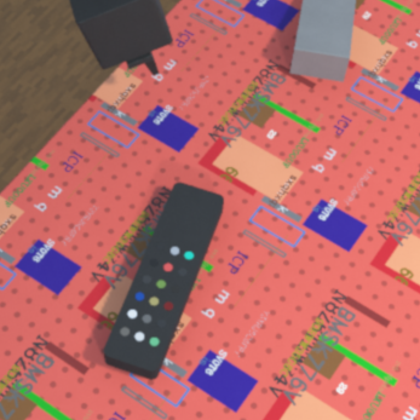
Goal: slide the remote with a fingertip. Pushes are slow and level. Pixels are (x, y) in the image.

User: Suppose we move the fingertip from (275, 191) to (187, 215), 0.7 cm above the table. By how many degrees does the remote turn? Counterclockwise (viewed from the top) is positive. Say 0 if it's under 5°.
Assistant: 14
